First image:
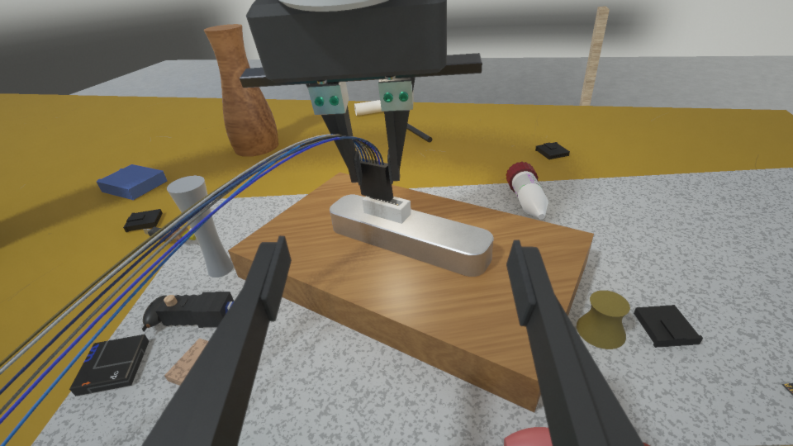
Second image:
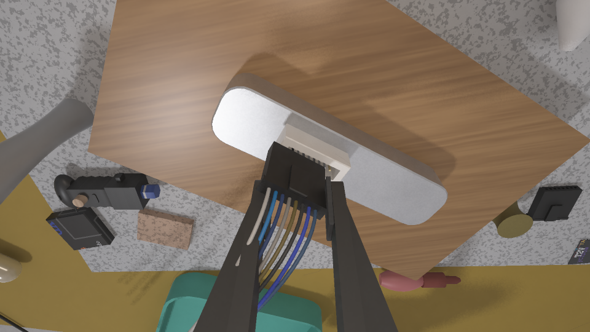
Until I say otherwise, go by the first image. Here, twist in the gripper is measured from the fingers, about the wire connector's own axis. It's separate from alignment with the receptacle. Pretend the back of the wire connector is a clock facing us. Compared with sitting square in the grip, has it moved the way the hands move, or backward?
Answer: It has moved the way the hands move, 29°.
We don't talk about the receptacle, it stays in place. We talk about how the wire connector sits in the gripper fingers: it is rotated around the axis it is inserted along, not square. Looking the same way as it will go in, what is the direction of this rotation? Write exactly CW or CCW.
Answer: CW
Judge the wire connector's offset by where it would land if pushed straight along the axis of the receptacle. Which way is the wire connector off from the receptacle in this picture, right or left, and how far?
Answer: Left, 5.5 mm
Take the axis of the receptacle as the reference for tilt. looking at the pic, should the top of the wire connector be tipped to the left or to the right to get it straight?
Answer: right
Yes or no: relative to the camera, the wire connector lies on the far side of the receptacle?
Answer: Yes
